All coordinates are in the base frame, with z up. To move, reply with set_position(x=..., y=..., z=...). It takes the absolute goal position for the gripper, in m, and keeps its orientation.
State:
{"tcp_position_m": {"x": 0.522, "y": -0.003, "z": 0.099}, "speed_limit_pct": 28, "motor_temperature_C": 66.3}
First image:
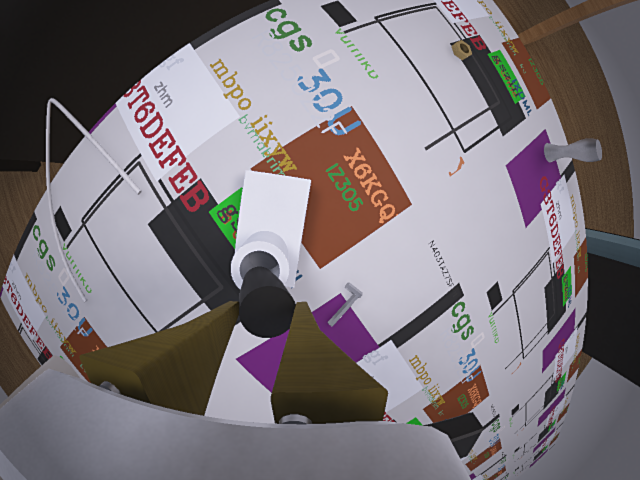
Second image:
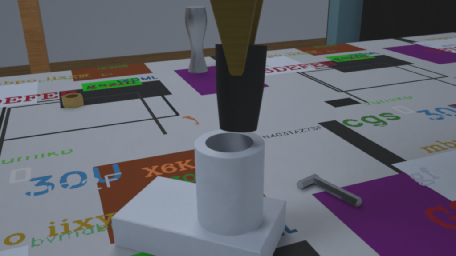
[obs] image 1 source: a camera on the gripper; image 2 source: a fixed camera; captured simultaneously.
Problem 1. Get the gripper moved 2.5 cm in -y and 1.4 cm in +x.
set_position(x=0.536, y=-0.028, z=0.099)
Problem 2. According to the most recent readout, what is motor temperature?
66.3 C
